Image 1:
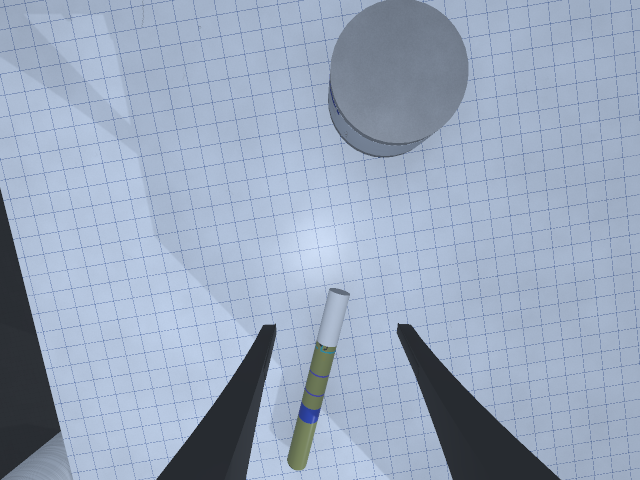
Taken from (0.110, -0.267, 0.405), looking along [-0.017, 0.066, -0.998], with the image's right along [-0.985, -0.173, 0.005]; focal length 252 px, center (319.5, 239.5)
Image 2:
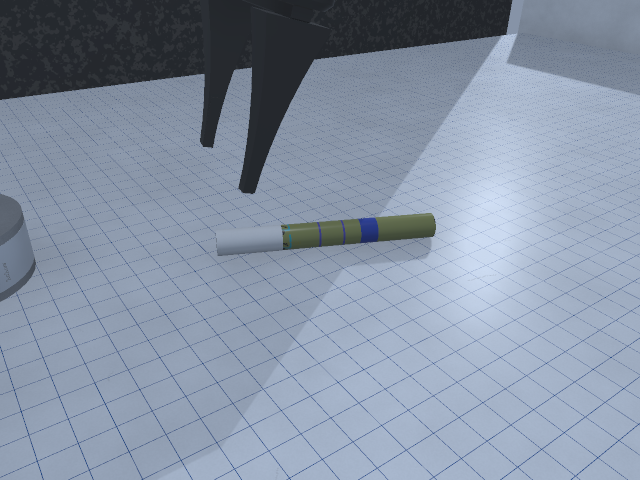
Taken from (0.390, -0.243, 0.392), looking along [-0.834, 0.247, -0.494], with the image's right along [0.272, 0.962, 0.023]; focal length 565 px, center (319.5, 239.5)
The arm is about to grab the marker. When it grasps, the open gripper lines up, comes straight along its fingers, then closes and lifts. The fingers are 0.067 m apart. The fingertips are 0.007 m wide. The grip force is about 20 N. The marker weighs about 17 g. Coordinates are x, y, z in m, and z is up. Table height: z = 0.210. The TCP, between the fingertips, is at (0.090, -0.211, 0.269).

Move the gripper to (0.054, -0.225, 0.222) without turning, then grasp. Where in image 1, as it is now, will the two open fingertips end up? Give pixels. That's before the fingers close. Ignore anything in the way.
(336, 291) and (427, 291)

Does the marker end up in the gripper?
No

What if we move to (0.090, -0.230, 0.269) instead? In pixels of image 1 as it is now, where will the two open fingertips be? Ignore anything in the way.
(281, 295) and (403, 295)

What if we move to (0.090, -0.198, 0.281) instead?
(268, 360) and (399, 360)

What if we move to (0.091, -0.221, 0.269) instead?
(277, 309) and (398, 309)

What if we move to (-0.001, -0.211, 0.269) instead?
(436, 355) and (555, 355)

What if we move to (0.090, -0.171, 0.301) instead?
(248, 445) and (401, 444)

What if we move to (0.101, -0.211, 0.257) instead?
(261, 317) and (372, 316)

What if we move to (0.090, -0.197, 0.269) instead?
(272, 352) and (392, 352)

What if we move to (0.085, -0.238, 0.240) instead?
(297, 272) and (397, 271)
